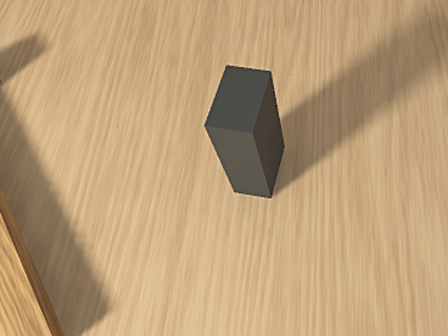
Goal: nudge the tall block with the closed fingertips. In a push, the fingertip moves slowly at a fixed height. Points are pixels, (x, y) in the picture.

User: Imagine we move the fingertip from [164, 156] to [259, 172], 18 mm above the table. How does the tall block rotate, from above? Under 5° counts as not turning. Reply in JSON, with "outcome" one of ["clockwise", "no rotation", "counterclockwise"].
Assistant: {"outcome": "counterclockwise"}
